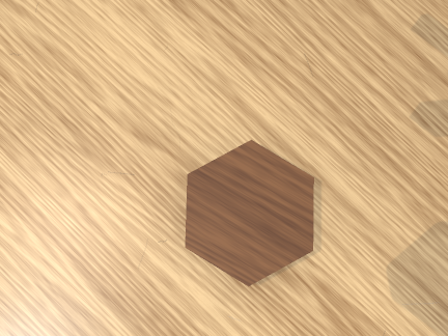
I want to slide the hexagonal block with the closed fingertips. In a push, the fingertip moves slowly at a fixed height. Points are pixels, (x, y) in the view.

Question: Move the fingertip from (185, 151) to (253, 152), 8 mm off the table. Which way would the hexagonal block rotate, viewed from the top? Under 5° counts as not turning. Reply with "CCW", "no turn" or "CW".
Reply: CW
